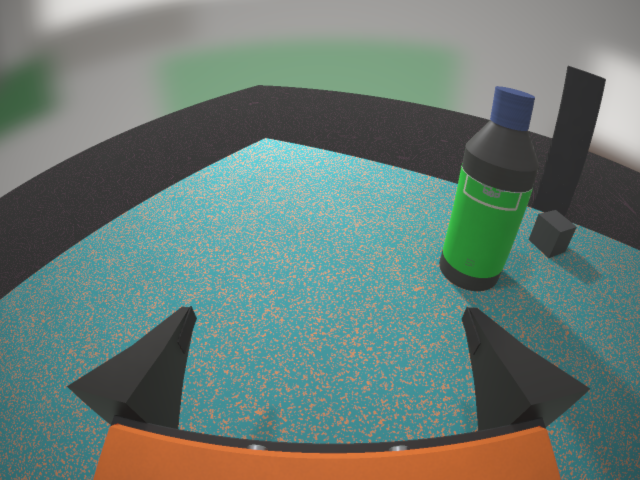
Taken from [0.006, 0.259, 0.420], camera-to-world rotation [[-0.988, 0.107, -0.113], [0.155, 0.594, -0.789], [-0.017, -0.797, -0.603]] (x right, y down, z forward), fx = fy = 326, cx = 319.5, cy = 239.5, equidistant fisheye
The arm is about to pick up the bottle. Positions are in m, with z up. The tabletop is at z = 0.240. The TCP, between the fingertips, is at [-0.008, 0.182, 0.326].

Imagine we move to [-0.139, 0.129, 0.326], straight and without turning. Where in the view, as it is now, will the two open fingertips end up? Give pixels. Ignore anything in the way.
[445, 209] and [578, 214]

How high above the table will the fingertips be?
0.086 m

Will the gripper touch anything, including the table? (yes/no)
no
